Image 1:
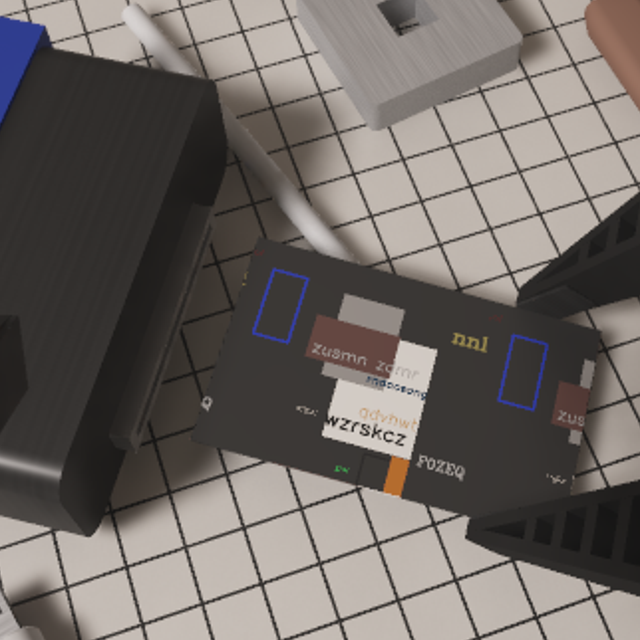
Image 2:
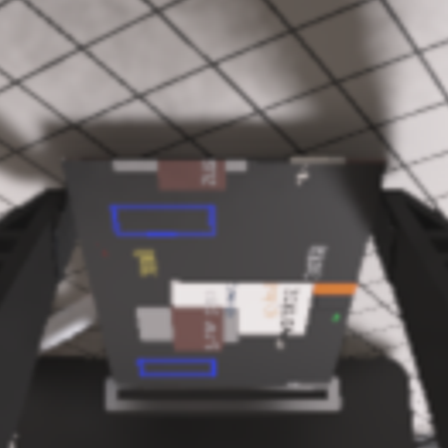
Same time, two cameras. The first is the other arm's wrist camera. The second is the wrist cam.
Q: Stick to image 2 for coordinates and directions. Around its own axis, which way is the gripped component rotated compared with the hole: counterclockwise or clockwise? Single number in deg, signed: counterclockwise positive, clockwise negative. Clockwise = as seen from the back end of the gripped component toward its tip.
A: 0

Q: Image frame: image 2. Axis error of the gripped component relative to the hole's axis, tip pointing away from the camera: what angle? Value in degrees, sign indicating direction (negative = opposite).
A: -6
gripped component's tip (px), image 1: (225, 334)
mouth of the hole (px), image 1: (175, 326)
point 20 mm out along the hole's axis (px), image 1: (257, 344)
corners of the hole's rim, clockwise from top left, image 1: (210, 222), (211, 229), (138, 437), (136, 432)
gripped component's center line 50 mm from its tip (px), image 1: (433, 391)
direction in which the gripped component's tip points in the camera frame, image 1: [-0.96, -0.27, 0.00]
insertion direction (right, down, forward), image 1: [-0.97, -0.22, 0.10]
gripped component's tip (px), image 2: (222, 384)
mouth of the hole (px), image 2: (222, 395)
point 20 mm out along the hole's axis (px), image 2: (222, 369)
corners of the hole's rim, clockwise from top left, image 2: (117, 388), (328, 388), (328, 399), (116, 399)
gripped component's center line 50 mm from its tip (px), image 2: (223, 277)
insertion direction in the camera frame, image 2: [0.00, 0.50, 0.87]
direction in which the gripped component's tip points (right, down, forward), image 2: [-0.01, 0.59, 0.81]
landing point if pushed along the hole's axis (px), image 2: (222, 399)
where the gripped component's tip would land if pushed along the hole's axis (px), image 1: (174, 323)
